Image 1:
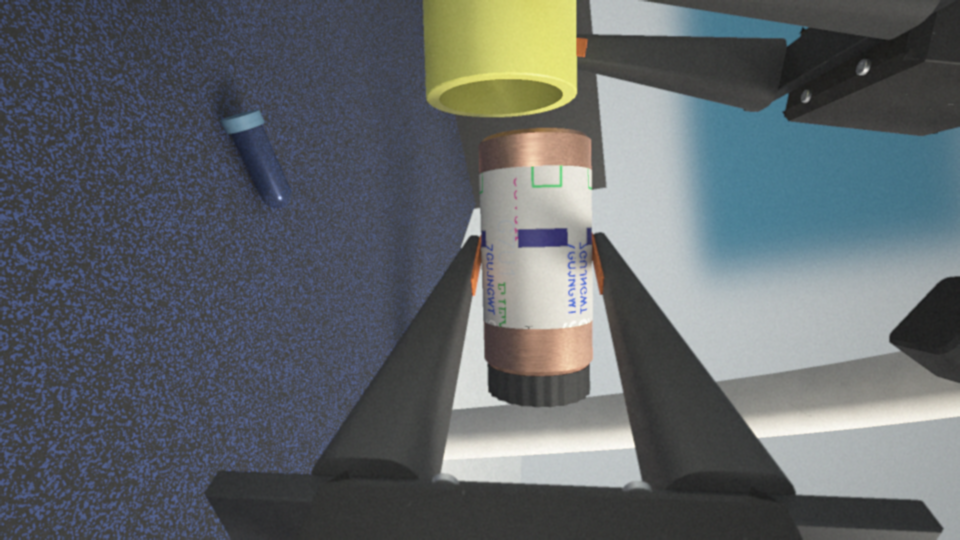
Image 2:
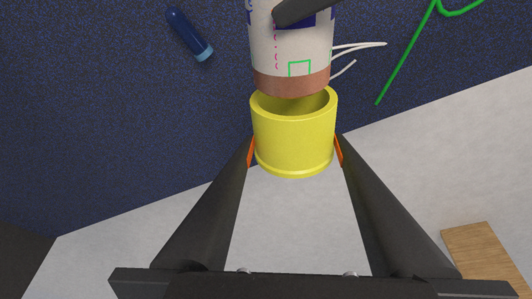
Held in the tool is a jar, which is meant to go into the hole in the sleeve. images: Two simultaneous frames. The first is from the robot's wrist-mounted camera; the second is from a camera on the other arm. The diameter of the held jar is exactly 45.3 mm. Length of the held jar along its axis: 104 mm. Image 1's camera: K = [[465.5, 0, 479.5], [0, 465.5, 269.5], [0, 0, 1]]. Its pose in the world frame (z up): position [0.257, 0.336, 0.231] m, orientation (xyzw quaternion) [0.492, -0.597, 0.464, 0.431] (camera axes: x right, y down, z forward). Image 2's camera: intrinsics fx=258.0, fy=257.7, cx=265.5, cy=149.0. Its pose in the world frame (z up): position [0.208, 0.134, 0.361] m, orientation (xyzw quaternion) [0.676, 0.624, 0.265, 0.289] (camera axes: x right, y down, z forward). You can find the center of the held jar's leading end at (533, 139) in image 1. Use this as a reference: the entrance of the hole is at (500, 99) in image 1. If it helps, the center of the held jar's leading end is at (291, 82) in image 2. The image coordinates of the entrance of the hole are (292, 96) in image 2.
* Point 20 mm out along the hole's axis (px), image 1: (501, 149)
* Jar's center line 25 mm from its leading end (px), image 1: (535, 201)
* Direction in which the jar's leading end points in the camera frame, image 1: [-0.03, -1.00, -0.08]
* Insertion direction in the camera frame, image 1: [-0.02, -1.00, -0.08]
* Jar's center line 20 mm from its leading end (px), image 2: (290, 49)
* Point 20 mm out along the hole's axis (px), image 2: (292, 68)
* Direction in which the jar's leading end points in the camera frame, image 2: [0.08, 0.77, 0.63]
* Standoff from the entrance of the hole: 16.7 mm
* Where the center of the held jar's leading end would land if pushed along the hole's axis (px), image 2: (291, 106)
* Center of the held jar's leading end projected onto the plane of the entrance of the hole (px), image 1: (533, 97)
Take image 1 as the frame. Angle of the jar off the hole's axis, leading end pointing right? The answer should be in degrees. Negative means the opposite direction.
0
